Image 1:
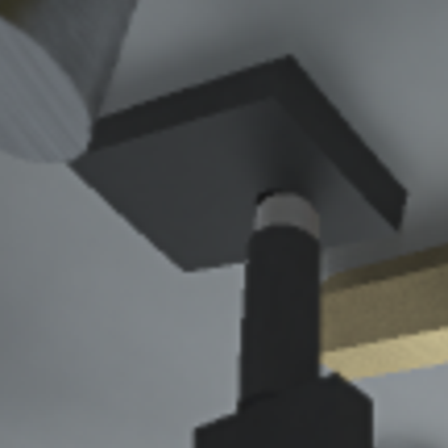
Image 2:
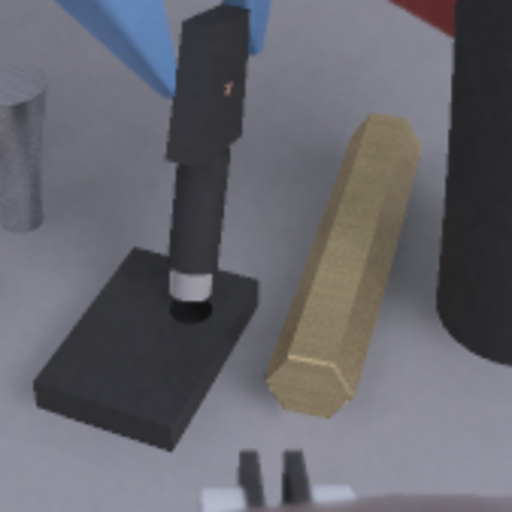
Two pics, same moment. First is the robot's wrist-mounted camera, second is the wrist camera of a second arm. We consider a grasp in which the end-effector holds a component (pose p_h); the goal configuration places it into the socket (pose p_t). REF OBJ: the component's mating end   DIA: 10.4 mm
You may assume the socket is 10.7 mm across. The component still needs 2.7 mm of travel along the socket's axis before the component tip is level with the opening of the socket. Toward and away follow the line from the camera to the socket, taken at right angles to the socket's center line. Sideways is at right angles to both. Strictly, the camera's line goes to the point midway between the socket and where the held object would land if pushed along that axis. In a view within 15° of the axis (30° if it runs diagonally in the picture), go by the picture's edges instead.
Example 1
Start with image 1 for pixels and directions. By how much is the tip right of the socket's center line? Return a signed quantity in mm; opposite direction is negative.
+0.6
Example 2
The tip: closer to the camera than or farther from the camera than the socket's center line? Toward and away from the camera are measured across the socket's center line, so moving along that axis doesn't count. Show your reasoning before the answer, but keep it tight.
Image 1: tip at (286,215), socket at (284,210)
Image 2: tip at (189,292), socket at (191,309)
Let g be the gap along the axis, d the offset away from image 1's camera, and s the offset to the right in image 1
s ≈ 0.6 mm
In image 1 it looks 0.7 mm out along the axis: 0.85 g + 0.53 d = 0.7
In image 2 it looks 4.2 mm out along the axis: 0.73 g - 0.65 d + 0.19 s = 4.2
Solving: g = 2.8 mm, d = -3.2 mm
So: closer
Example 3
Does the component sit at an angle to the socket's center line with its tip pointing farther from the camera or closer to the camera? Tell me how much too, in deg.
farther, 13°
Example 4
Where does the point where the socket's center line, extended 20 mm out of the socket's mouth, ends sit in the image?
(253,311)
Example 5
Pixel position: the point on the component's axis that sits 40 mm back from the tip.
(280,425)
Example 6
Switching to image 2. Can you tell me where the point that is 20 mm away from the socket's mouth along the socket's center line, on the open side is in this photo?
(189,247)
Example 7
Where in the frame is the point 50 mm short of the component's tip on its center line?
(209,101)
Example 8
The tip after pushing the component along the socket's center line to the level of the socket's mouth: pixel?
(189,300)
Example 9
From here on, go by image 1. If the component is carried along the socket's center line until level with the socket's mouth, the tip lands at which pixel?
(291,202)
